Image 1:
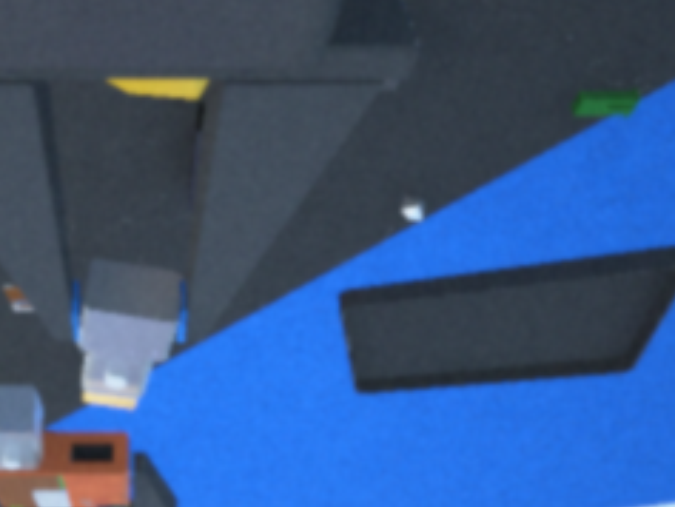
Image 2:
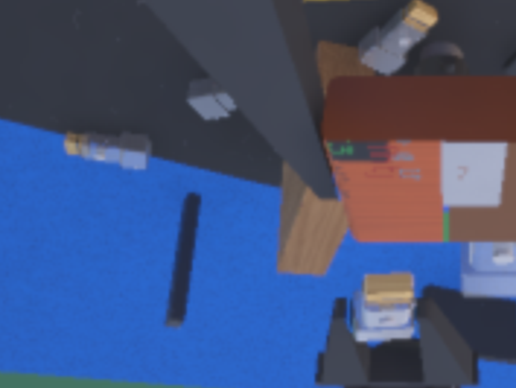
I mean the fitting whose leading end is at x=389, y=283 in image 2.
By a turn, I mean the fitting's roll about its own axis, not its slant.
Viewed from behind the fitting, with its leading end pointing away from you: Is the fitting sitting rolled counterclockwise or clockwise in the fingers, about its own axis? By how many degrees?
Clockwise, 6 degrees
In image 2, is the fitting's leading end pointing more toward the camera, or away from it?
Toward
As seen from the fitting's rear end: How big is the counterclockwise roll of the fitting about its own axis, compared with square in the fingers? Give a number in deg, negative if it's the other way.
-6
